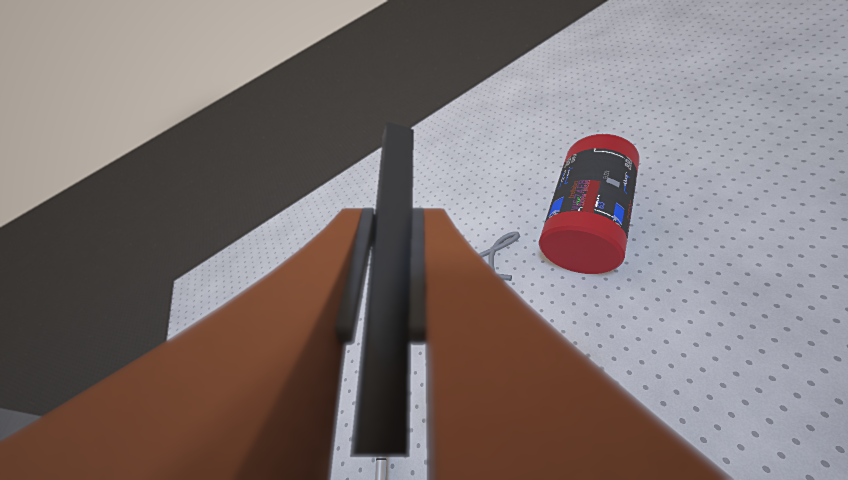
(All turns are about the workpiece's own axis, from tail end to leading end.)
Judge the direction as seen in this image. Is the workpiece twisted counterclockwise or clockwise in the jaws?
clockwise

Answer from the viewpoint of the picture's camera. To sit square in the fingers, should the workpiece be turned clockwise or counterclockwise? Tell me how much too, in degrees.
counterclockwise, 19.1 deg

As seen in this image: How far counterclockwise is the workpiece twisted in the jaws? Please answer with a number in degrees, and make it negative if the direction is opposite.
-19.1
